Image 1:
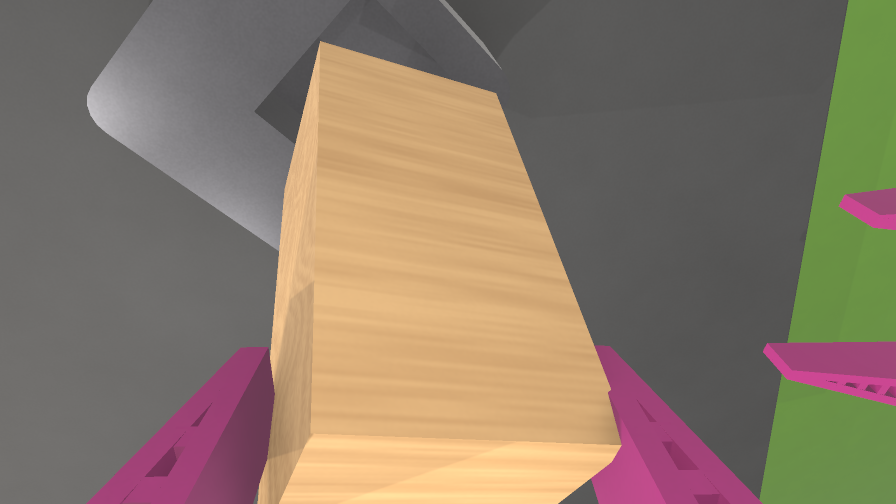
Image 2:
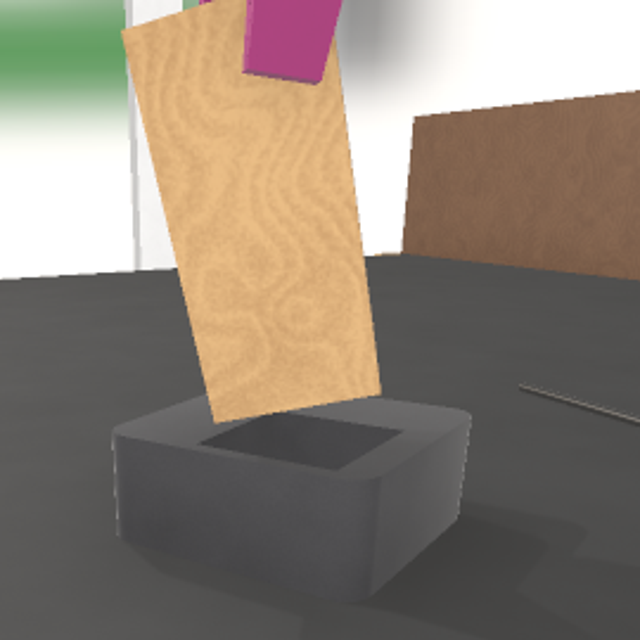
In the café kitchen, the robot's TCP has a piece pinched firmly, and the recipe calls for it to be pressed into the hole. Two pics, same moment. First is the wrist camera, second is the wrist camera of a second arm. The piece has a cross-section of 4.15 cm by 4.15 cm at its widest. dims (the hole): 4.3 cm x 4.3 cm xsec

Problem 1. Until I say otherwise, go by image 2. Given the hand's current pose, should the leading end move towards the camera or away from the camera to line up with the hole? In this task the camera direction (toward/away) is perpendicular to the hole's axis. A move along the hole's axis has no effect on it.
Away

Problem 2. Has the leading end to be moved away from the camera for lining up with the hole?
Yes

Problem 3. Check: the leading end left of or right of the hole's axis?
Left

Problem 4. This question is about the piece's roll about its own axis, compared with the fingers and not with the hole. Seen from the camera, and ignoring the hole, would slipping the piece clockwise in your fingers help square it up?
No

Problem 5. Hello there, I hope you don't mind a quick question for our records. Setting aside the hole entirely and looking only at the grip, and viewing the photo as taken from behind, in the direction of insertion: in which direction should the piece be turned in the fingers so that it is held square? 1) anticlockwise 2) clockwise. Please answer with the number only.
1

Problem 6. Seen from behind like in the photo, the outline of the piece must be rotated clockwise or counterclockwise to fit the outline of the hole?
clockwise

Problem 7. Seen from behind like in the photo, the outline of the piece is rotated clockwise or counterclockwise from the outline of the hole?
counterclockwise

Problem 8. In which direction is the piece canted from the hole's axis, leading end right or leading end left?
Right

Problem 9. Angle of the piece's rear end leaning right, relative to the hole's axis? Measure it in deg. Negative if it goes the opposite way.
-12

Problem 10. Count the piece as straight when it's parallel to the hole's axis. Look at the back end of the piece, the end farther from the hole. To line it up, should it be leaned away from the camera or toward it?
Away

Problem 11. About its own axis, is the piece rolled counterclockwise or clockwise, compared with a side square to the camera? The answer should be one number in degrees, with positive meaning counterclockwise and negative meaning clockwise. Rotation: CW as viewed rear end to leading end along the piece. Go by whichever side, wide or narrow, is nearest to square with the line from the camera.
-6
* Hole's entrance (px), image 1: x=369, y=109
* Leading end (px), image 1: x=385, y=143
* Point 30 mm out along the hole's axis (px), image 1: x=367, y=153
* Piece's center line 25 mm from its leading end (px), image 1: x=393, y=211
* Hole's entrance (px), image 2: x=301, y=437
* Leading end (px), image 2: x=298, y=380
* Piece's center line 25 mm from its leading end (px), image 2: x=282, y=287
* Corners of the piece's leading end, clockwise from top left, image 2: x=232, y=368, x=375, y=341, x=381, y=394, x=214, y=423
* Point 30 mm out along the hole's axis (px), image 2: x=307, y=328
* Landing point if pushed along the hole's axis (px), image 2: x=296, y=441
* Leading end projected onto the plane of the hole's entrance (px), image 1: x=385, y=119

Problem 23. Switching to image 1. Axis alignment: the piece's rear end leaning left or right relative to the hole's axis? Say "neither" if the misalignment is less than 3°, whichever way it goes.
Right
